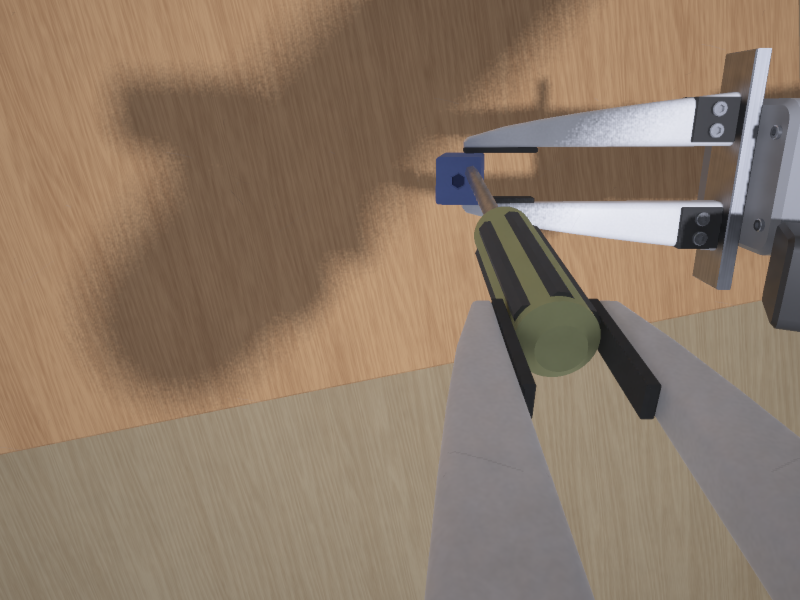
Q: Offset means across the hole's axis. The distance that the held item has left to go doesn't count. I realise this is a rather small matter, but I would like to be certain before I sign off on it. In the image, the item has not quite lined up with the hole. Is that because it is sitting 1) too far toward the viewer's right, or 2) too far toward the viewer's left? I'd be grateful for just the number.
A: 1

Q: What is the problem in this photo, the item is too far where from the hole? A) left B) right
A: B

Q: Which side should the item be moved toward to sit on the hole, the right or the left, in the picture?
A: left

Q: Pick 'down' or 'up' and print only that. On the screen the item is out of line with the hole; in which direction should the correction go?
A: down

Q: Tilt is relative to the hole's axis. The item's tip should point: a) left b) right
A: b

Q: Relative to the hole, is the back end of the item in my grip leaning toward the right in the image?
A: Yes

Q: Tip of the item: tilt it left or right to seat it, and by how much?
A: Right by 11°

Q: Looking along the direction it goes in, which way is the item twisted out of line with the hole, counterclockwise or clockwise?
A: It's twisted 15° clockwise out of line.

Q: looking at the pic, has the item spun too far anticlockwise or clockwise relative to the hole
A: clockwise

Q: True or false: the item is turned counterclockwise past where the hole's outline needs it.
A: False

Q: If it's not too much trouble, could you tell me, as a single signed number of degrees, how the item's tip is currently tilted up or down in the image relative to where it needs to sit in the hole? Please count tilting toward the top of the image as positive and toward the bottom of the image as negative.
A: +7°

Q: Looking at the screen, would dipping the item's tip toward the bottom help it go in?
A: Yes
